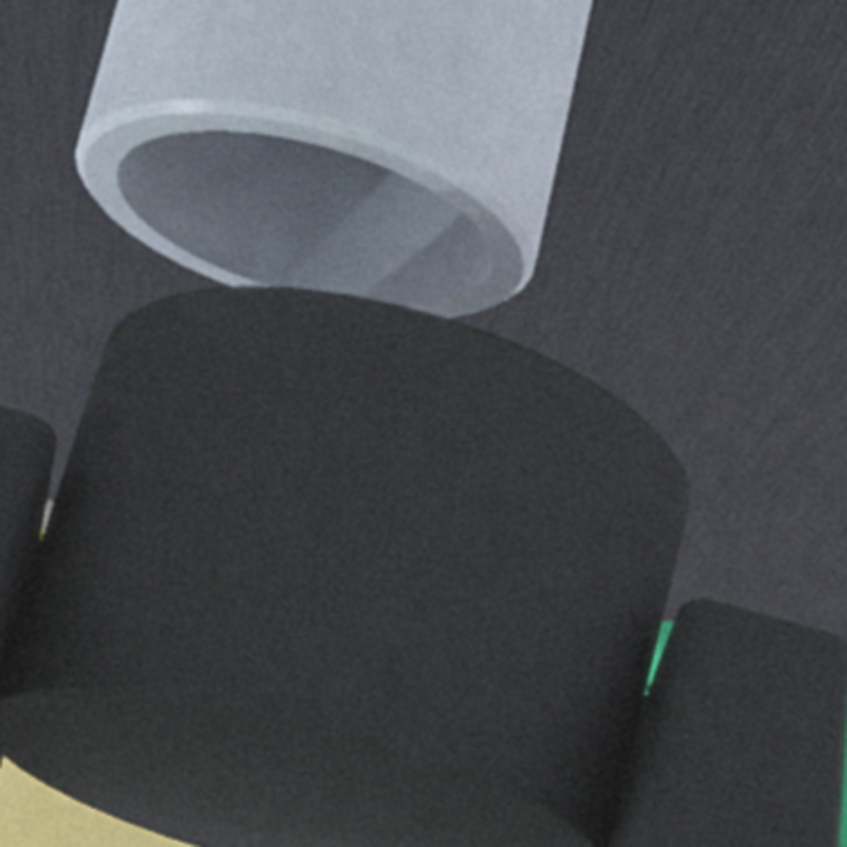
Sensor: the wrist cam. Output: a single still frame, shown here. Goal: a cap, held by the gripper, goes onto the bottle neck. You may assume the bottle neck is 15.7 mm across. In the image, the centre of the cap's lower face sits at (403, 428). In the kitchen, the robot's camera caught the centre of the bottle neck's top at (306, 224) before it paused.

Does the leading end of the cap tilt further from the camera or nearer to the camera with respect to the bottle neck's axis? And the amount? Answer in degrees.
Further, 2 deg
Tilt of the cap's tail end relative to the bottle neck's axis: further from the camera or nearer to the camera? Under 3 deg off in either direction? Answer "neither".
neither
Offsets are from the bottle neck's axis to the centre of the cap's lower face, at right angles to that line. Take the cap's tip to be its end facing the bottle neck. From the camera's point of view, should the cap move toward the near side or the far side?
Toward the near side.
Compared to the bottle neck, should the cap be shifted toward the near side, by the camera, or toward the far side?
Toward the near side, 1.4 mm.
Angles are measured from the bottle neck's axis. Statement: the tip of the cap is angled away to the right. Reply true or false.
true
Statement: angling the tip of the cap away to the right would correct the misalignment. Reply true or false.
false
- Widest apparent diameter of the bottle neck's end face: 472 px
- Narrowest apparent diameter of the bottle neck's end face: 182 px
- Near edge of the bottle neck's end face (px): (323, 126)
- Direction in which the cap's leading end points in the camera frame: [0.18, -0.91, 0.37]
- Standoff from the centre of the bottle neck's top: 5.9 mm
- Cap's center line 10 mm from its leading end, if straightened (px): (340, 703)
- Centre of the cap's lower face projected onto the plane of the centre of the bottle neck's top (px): (438, 274)
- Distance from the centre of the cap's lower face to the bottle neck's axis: 5.0 mm
